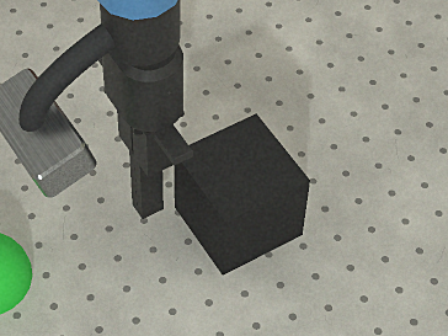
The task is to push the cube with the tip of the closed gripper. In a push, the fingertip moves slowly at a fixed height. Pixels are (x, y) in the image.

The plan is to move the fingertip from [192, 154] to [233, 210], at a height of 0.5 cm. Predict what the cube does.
It slides along with almost no turn.
